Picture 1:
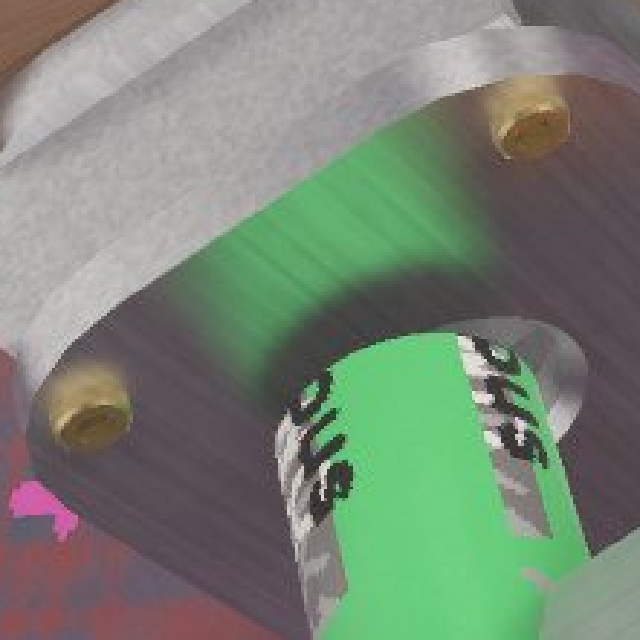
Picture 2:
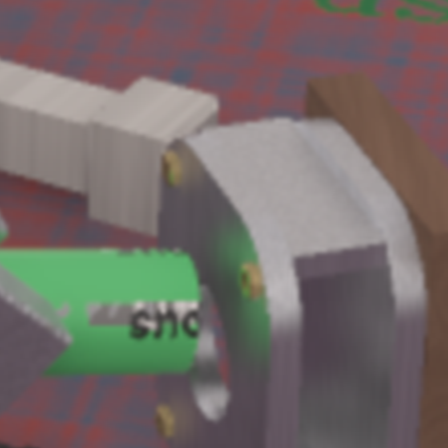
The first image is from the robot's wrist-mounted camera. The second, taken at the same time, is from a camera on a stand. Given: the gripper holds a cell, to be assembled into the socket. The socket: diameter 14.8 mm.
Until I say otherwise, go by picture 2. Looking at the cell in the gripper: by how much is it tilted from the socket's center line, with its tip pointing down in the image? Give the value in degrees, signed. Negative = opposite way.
7
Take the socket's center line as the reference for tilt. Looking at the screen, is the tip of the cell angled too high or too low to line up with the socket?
Too low
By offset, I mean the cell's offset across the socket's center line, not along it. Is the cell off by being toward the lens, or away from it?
Toward the lens, 2.7 mm.
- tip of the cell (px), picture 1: (408, 422)
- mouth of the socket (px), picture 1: (447, 420)
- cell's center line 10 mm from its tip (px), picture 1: (445, 570)
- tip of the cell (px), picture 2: (183, 310)
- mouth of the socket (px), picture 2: (204, 348)
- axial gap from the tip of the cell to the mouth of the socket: 2.6 mm
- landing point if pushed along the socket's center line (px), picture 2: (204, 307)
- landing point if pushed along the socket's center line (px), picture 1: (394, 384)
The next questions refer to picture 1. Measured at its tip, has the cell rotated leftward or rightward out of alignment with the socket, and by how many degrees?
Rightward, 5°
